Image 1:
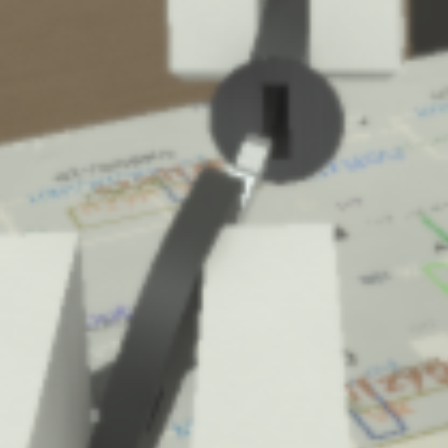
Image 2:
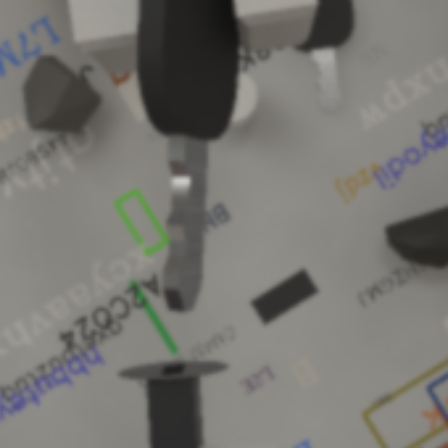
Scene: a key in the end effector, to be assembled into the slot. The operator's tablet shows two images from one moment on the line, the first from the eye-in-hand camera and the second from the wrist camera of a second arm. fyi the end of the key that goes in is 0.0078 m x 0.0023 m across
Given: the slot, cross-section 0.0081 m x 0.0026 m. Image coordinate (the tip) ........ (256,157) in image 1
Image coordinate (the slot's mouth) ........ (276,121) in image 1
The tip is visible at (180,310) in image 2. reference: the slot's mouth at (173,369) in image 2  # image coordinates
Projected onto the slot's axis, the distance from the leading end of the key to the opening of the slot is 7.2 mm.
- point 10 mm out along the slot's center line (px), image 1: (266,164)
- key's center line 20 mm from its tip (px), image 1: (206,255)
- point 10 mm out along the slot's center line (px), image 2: (168,289)
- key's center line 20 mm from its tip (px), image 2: (188,150)
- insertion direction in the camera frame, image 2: [0.06, 1.00, -0.02]
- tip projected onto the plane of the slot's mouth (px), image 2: (184,368)
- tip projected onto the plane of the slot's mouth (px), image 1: (263,126)
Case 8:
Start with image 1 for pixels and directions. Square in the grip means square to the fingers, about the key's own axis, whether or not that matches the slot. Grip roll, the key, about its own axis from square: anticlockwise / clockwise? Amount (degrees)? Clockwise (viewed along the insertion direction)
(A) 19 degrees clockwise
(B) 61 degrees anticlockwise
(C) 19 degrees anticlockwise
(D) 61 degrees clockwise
A
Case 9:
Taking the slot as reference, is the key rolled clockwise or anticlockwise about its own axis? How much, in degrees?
19 degrees clockwise
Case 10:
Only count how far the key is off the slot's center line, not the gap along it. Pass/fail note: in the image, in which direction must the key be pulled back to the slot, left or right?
Right
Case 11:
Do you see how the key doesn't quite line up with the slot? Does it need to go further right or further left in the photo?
It needs to go further right.
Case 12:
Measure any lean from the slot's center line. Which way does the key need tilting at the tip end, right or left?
Left
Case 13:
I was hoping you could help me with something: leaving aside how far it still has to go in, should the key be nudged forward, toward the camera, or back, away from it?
forward
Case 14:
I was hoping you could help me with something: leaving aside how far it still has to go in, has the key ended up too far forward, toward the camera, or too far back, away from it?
back
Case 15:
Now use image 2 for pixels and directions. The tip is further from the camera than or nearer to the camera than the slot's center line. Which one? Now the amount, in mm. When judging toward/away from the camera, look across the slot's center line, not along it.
0.5 mm further
